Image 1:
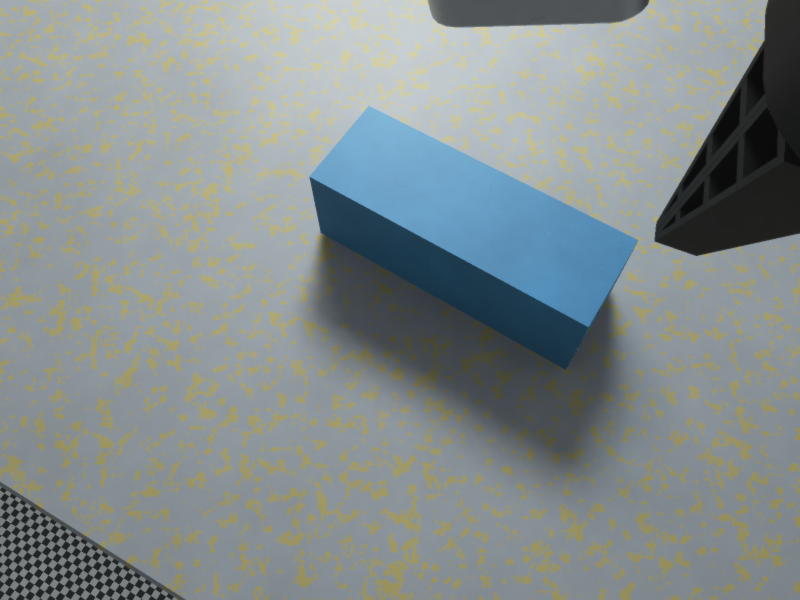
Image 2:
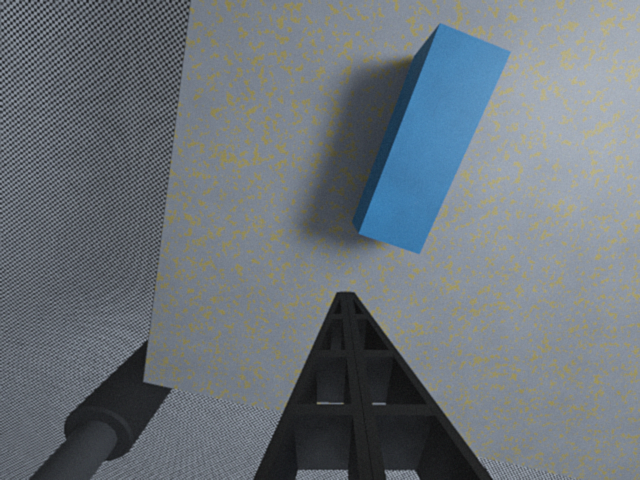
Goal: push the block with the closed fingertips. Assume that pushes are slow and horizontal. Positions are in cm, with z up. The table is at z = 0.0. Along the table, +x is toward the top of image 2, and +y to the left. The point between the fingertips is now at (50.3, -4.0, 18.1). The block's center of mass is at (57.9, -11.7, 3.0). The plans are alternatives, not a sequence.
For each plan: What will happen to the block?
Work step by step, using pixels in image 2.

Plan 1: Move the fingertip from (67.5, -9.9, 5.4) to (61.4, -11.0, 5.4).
Center of mass: (416, 152)
Path: (415, 16) to (422, 105)
Looking along the push, its line passes 0.1 cm right of the center of mass.
The fingertip meets that side 61° from head-on, so it slides along it, and the force ends up left of the center of mass.
That turns it clockwise.
Answer: It slides, and turns clockwise by about 10° (seen from above).

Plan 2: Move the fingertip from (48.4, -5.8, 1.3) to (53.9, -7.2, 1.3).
Center of mass: (416, 152)
Path: (349, 246) to (363, 194)
Looking along the push, its line passes 3.4 cm left of the center of mass.
Pushing on the left turns it clockwise.
Answer: It slides, and turns clockwise by about 5° (seen from above).

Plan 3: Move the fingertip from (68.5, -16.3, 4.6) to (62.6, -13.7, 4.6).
Center of mass: (416, 152)
Path: (495, 7) to (452, 91)
Looking along the push, its line passes 0.1 cm right of the center of mass.
That leaves almost no lever to turn it.
Answer: It slides along with almost no turn.
